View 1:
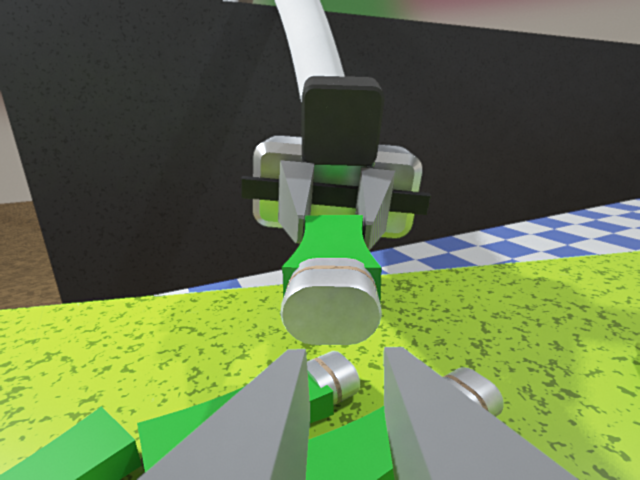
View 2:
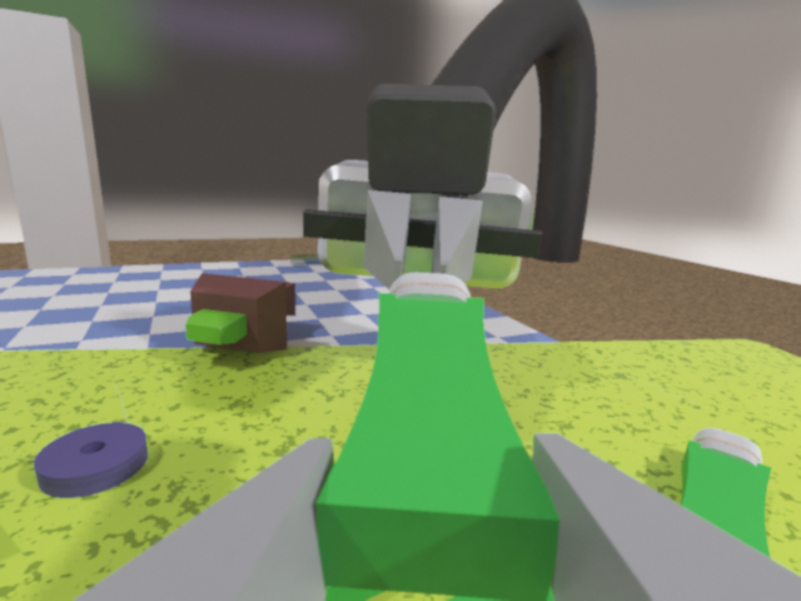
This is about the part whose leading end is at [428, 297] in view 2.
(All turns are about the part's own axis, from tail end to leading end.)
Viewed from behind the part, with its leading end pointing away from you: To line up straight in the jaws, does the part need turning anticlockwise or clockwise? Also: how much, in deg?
6° anticlockwise

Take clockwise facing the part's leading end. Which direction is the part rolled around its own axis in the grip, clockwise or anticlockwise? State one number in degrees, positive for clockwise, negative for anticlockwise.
-6

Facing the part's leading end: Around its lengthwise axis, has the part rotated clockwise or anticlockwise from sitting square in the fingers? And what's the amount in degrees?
6° anticlockwise

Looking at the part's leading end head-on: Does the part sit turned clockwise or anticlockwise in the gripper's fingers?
Anticlockwise
